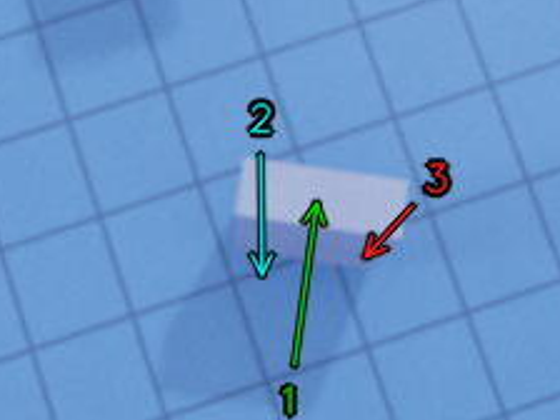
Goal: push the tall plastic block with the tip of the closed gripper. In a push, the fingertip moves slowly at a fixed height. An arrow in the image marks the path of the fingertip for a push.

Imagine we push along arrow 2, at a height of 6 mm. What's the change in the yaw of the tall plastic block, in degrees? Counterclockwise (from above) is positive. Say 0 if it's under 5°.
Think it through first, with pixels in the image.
The push goes from [260, 154] to [262, 274].
In the image, it goes mostly down.
The center of mass is at [313, 218]. Projected to the push's height, it's at [306, 233].
The push's line passes left of the center of mass.
Pushing down, left of the center of mass, turns it counterclockwise.
Answer: 61
